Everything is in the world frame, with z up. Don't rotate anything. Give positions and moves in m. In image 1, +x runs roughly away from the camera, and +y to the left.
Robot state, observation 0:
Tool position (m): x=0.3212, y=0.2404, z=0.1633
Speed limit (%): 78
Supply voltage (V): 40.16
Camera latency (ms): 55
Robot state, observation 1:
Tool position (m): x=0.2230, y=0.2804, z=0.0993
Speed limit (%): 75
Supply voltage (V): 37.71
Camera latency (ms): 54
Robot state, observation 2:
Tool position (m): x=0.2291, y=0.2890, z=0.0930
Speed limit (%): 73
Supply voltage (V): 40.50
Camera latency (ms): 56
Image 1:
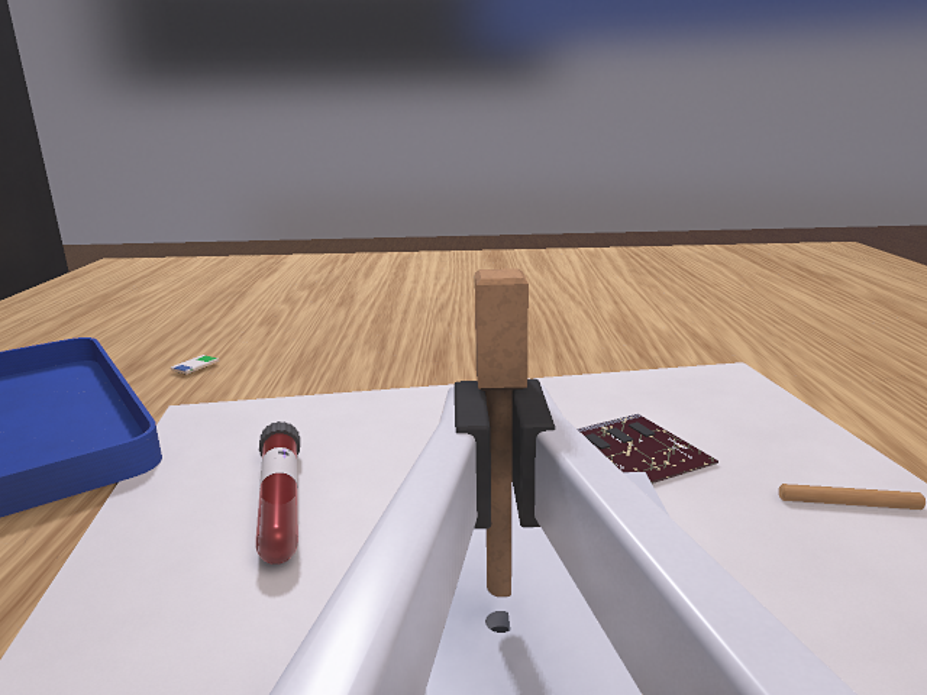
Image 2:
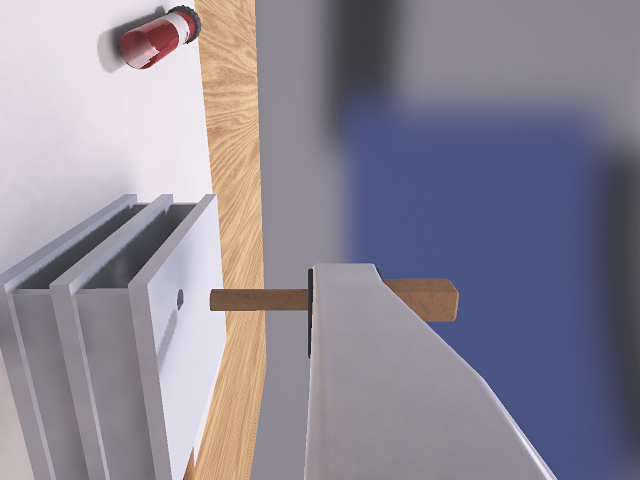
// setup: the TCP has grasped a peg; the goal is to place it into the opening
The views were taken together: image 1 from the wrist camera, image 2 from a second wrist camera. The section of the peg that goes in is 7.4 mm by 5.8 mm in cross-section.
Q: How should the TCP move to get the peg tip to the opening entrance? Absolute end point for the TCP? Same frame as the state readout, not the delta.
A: x=0.2283, y=0.2894, z=0.0832
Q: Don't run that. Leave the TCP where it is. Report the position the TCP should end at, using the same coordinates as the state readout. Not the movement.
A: x=0.2291, y=0.2890, z=0.0930
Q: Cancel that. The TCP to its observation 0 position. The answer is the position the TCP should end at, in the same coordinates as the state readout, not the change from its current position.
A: x=0.3212, y=0.2404, z=0.1633
